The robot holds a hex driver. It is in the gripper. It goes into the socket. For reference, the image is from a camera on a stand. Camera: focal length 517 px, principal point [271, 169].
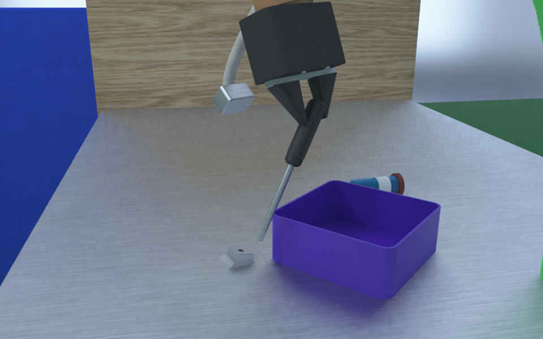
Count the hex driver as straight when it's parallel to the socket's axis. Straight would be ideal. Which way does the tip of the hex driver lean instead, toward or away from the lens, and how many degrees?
Toward the lens, 8°
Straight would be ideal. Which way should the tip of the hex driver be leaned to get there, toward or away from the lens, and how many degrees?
Away from the lens, 8°
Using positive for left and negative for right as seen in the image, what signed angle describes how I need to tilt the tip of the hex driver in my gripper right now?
-13°
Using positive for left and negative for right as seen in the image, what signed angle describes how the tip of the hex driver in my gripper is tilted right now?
13°
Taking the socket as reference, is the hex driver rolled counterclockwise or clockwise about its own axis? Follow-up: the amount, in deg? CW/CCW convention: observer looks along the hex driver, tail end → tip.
Hard to tell from this view: somewhere between 38° clockwise and 30° counterclockwise. A closer look or another angle would help.
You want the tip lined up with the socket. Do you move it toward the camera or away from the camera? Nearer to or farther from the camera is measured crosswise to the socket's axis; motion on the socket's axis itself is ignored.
away
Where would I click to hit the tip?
[259, 240]
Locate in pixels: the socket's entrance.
[240, 250]
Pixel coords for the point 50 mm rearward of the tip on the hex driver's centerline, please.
[278, 195]
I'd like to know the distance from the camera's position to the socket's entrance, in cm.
56.2 cm
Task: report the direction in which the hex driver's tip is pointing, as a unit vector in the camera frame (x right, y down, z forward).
[-0.39, 0.92, 0.08]
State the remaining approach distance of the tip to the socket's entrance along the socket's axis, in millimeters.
24.6 mm
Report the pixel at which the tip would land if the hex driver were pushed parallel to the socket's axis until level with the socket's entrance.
[255, 262]
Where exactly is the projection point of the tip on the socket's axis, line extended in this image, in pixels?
[244, 229]
